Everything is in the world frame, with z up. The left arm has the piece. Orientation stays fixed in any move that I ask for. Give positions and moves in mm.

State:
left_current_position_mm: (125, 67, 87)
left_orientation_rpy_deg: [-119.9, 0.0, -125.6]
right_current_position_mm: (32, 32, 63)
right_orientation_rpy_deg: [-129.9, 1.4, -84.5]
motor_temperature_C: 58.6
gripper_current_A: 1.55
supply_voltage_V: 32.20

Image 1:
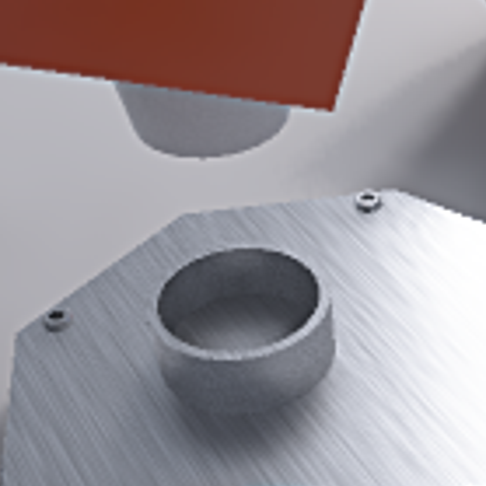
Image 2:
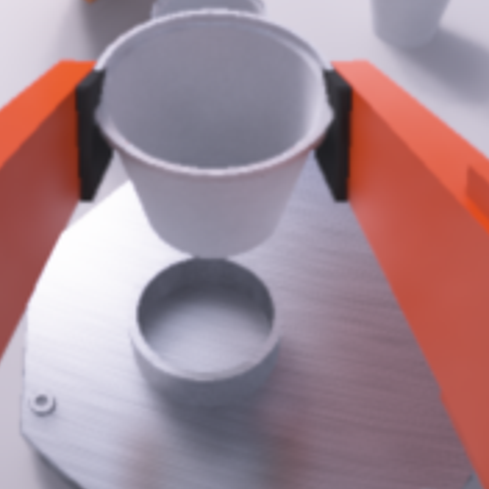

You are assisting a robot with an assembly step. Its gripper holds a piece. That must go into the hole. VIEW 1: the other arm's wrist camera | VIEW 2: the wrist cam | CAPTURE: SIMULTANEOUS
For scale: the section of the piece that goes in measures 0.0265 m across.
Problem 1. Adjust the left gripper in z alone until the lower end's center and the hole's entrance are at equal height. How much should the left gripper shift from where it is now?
(0, 0, -42)
